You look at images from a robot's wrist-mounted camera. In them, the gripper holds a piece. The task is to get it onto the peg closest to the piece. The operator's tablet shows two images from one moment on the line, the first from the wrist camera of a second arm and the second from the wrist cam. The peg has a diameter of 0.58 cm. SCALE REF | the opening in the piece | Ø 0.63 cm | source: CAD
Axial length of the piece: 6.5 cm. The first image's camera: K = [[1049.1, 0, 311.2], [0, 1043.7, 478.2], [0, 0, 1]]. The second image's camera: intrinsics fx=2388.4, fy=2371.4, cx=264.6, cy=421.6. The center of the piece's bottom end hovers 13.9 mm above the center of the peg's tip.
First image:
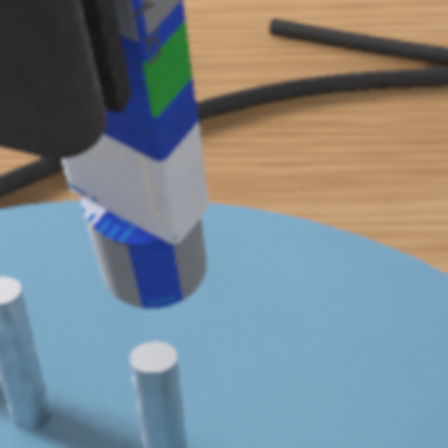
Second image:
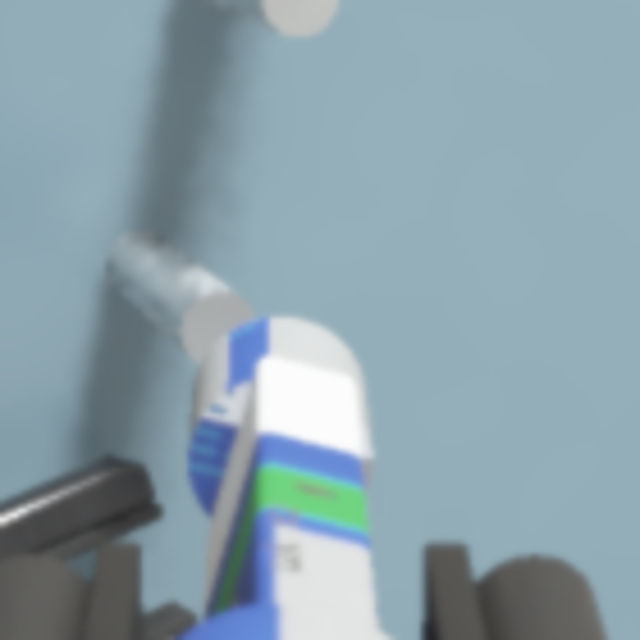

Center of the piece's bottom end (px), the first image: (154, 266)
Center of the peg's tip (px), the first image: (153, 356)
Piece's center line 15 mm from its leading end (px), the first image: (135, 178)
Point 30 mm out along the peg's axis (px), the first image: (124, 137)
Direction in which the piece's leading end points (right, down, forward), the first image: [-0.01, 0.41, 0.91]
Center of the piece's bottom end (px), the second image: (278, 397)
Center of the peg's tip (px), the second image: (218, 329)
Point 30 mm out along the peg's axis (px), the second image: (353, 440)
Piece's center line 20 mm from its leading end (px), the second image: (280, 511)
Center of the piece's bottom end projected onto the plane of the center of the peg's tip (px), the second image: (222, 348)
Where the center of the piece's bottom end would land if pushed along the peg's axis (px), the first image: (165, 358)
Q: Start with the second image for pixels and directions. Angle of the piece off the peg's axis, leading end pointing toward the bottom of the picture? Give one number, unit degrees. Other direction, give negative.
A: -4.9
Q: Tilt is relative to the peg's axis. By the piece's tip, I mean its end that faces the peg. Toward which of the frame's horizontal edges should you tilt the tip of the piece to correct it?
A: Toward the bottom edge
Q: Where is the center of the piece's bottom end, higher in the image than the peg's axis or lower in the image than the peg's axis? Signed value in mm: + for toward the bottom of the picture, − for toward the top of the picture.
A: 2
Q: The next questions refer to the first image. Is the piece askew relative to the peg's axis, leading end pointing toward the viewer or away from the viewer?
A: Away
